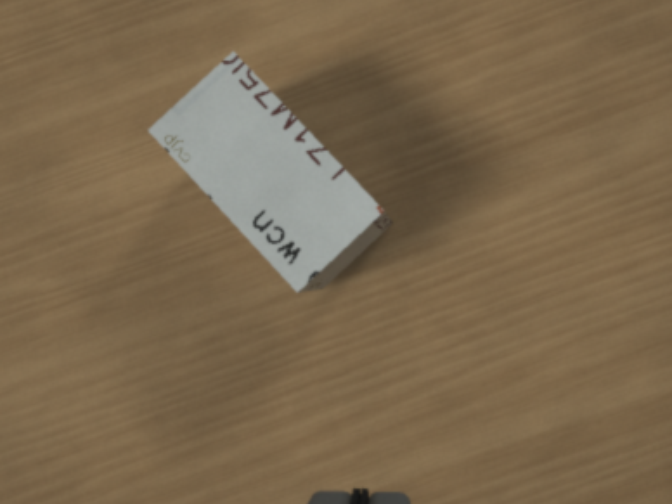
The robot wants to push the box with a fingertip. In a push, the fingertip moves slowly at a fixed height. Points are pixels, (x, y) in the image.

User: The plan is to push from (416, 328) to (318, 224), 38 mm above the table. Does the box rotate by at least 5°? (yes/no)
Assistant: no
